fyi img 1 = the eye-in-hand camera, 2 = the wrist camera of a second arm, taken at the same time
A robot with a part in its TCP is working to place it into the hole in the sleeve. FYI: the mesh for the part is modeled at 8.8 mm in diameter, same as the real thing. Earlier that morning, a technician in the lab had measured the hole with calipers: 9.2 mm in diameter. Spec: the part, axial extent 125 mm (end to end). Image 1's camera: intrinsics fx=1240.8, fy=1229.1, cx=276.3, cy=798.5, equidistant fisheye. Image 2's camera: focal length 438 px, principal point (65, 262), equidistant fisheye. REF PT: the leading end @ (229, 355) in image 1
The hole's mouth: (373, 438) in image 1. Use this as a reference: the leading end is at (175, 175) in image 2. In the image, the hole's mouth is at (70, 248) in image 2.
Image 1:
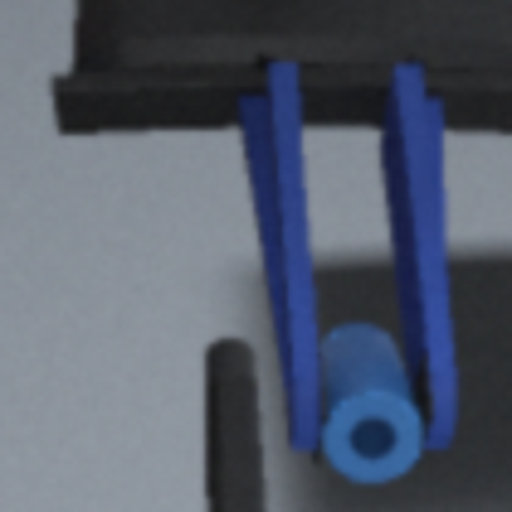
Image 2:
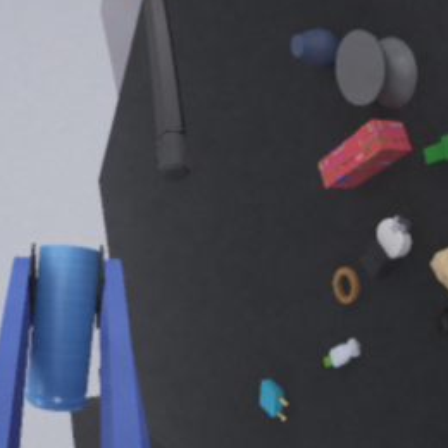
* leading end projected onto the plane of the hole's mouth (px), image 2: (171, 248)

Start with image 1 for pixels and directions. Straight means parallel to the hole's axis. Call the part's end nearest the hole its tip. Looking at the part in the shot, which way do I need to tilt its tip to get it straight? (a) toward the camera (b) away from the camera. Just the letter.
b
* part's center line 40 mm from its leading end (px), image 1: (236, 502)
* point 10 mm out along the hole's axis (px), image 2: (73, 217)
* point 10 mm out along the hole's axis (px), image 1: (377, 457)

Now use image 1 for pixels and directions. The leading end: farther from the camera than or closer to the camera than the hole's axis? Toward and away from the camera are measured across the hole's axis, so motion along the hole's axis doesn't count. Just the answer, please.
closer

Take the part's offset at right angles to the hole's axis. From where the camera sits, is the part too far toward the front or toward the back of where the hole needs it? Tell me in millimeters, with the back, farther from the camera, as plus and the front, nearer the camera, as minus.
-25.9 mm
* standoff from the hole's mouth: 20.4 mm

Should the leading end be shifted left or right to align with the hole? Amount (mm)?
right, 24.4 mm
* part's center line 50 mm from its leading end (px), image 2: (162, 51)
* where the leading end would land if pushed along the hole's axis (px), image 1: (232, 322)
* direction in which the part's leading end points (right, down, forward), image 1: [-0.05, -0.81, 0.59]
